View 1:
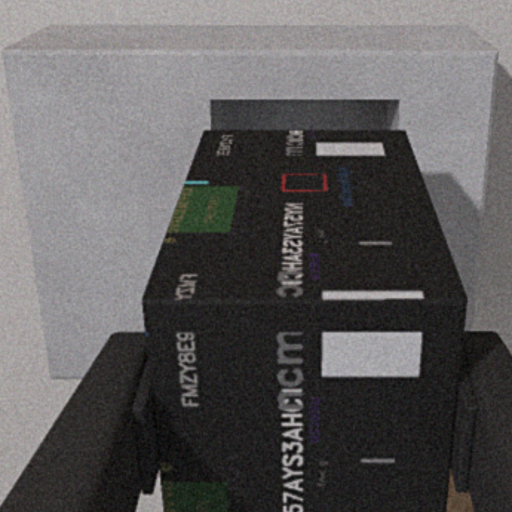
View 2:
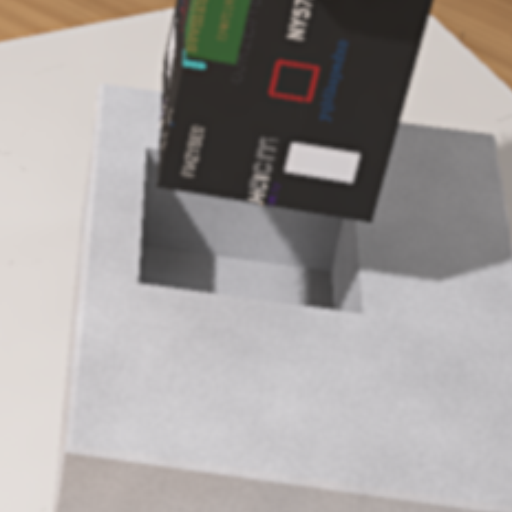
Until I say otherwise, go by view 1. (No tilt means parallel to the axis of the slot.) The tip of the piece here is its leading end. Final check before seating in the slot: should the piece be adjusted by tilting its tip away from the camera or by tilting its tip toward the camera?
It should be adjusted by tilting its tip 2.4° away from the camera.
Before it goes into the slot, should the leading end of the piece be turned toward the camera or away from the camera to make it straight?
away
